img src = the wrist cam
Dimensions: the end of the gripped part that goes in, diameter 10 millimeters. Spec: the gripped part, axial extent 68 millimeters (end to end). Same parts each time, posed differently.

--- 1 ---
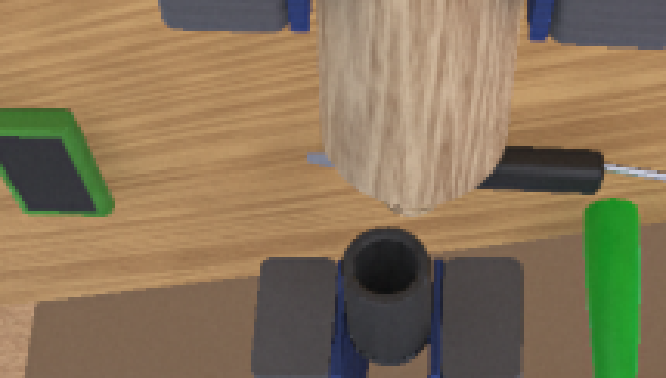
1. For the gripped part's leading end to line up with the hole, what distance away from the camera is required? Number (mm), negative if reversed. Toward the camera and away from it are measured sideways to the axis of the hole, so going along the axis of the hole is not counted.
2.5
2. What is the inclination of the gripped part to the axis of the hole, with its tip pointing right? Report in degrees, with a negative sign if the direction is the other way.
-2

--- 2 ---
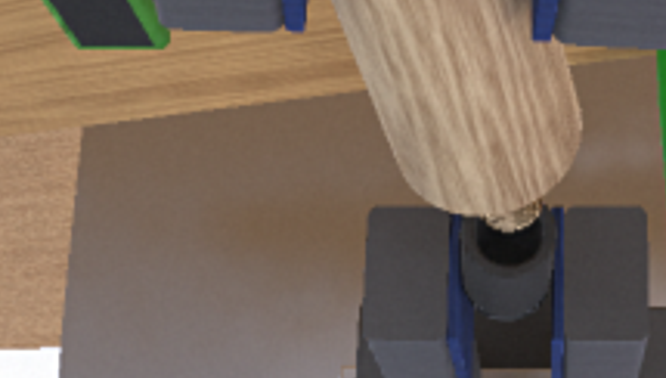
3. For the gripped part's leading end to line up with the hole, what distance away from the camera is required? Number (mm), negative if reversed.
0.0
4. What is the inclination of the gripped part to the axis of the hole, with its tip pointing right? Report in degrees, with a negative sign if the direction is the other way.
10

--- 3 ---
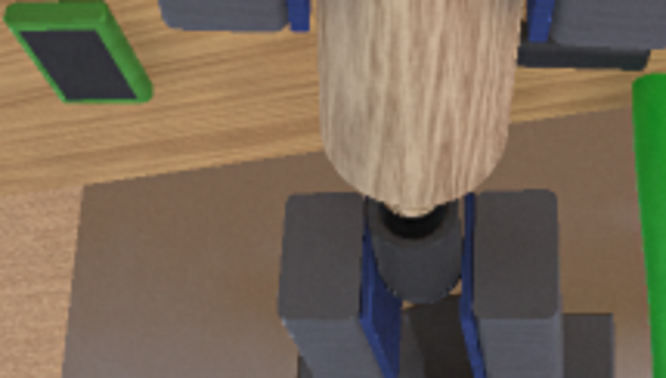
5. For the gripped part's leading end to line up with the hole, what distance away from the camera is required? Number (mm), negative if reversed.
4.0
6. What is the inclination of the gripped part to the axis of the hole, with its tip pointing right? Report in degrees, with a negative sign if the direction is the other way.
-5

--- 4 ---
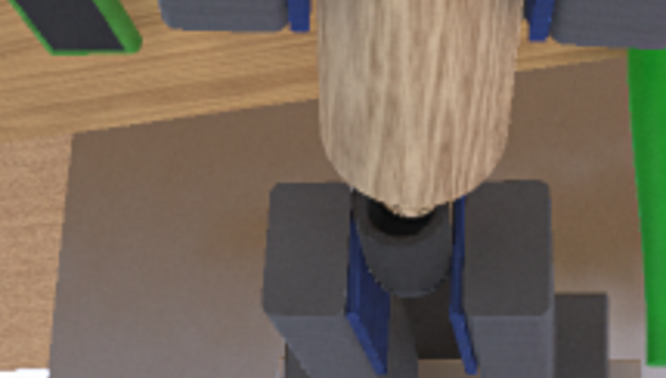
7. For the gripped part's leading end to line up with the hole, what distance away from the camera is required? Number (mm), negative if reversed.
1.3
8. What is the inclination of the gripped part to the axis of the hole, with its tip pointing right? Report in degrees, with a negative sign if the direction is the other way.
-5
